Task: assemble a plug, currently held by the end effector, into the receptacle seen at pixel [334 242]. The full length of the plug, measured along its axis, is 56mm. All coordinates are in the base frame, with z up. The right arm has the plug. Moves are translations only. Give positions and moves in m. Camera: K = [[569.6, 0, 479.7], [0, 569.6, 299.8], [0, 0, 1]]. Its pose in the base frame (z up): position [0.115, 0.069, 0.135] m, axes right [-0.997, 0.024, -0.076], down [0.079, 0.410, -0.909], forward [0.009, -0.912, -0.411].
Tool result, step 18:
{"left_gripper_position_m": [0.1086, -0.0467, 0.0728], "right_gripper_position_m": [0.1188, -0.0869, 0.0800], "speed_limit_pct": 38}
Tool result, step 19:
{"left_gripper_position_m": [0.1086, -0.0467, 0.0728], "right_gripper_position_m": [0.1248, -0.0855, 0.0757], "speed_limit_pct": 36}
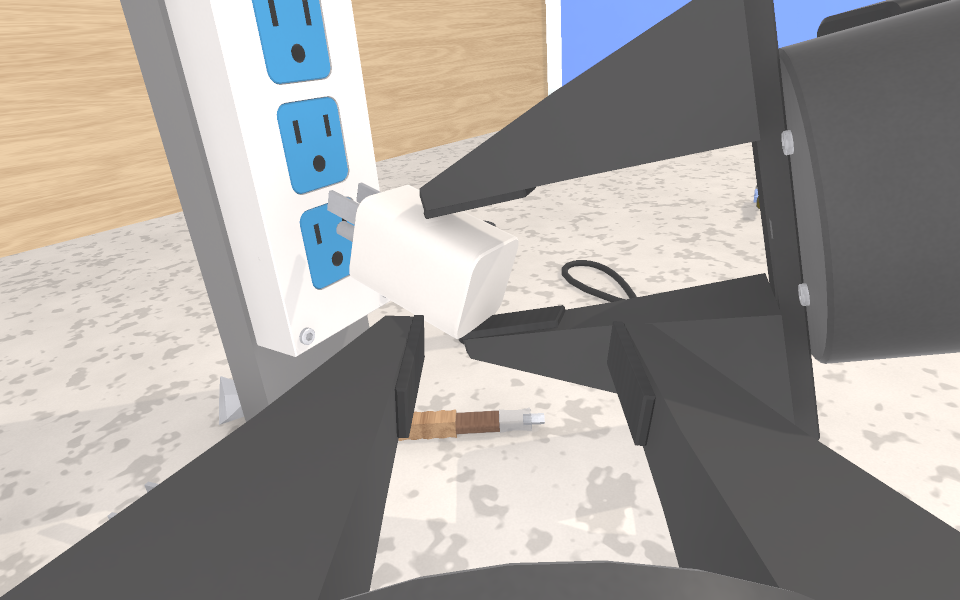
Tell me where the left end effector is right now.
[0.1086, -0.0467, 0.0728]
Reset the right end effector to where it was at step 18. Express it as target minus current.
[-0.0060, -0.0014, 0.0043]
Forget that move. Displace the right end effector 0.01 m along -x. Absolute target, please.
[0.1148, -0.0855, 0.0757]
